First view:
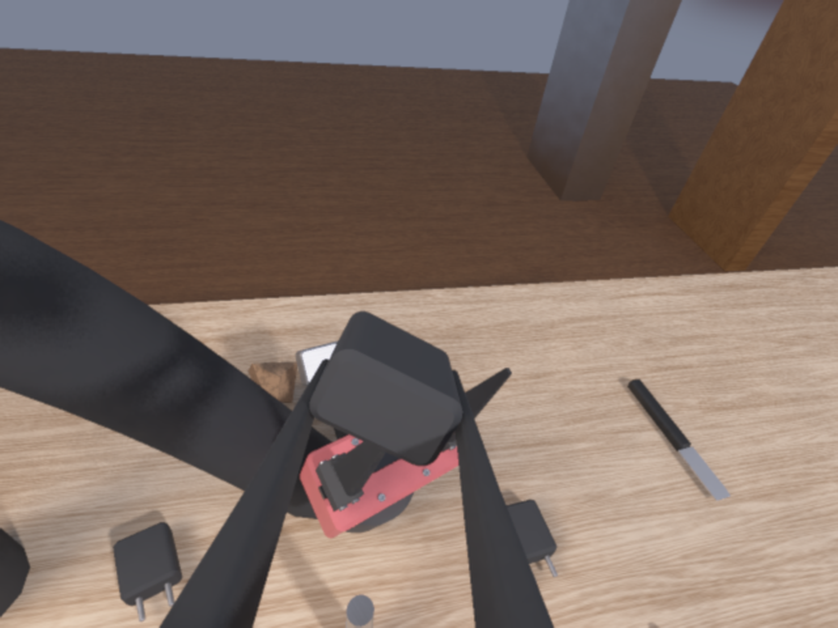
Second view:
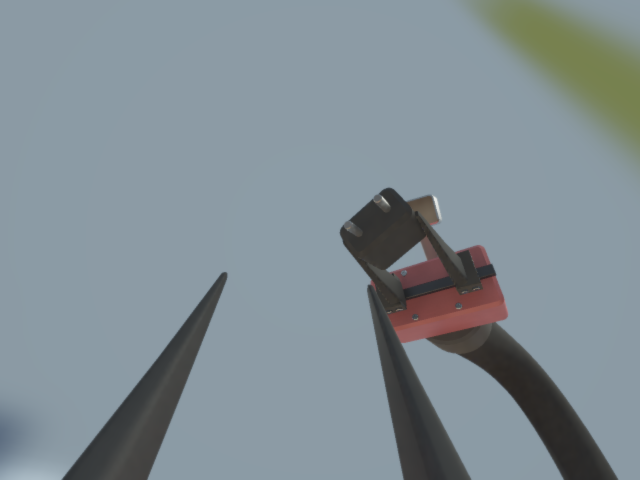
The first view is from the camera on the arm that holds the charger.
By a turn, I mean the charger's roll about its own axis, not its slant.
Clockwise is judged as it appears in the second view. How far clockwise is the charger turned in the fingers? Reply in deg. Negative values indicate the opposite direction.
-23
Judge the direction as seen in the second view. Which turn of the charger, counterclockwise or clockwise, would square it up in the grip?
Clockwise
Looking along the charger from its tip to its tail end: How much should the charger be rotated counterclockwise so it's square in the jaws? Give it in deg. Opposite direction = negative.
-23
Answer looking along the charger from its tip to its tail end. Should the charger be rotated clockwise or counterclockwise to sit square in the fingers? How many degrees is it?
Clockwise, 23°
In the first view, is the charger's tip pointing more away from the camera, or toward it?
Away
